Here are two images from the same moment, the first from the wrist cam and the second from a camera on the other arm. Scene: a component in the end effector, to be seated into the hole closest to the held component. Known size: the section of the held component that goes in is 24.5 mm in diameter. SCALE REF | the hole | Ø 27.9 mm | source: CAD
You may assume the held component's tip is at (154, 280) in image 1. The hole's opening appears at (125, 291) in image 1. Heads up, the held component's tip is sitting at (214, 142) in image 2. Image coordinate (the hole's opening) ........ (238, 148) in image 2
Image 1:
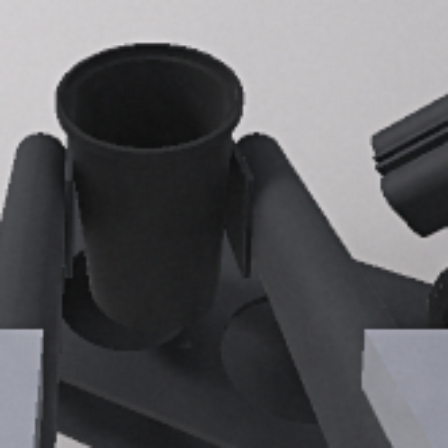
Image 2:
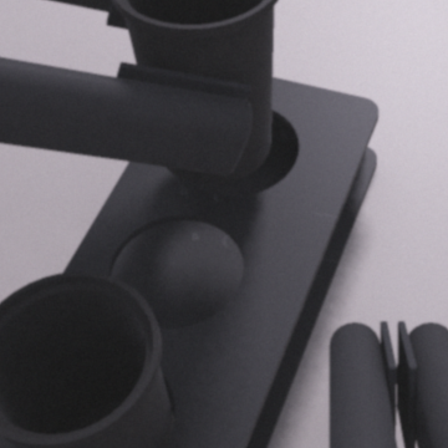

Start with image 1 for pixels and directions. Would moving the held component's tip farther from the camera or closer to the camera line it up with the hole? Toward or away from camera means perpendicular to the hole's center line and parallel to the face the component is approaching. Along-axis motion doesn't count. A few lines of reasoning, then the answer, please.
Image 1: tip at (154, 280), hole at (125, 291)
Image 2: tip at (214, 142), hole at (238, 148)
Let g be the gap along the axis, d the offset away from image 1's camera, and s the offset to the right in image 1
s ≈ 5.5 mm
In image 1 it looks 2.3 mm out along the axis: 0.64 g + 0.77 d - 0.02 s = 2.3
In image 2 it looks -4.9 mm across the axis (right is positive): 0.99 d - 0.13 s = -4.9
Solving: g = 8.9 mm, d = -4.2 mm
Answer: Farther

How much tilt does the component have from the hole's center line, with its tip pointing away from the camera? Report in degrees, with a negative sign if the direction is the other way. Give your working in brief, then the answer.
If it were straight, the component would be seen about 41° from end-on
It's seen about 43° from end-on
Its top leans 43 - 41 = 2° farther from the camera, so its tip points closer to the camera
Answer: -2

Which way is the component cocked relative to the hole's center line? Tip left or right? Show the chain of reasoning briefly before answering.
Tip at (154, 280)
30 mm back along its center line: (150, 156)
If it were straight, that would be at (159, 161)
The difference has a component of 9.2 px left
At about 5.83 px/mm, that's 9.2 / 5.83 = 1.6 mm
Its top leans asin(1.6 / 30) = 3° that way, so its tip points right
Answer: Right

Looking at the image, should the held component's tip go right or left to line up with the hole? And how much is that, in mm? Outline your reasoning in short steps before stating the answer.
Tip at (154, 280), hole at (125, 291)
Gap along the axis ≈ 8.7 mm
Pushed straight in, it lands at (153, 310)
Its miss has a component of 28.0 px right
Scale that way ≈ 5.09 px/mm
Offset = 28.0 / 5.09 = 5.5 mm
Answer: 5.5 mm left
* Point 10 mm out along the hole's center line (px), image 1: (126, 256)
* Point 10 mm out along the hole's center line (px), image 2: (233, 118)
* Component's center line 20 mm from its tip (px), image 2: (206, 72)
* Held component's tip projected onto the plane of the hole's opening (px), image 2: (219, 167)

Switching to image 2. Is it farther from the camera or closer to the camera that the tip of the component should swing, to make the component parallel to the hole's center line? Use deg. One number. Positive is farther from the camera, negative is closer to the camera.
3

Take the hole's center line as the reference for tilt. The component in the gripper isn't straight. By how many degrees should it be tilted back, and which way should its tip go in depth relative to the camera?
3°, tip away from the camera
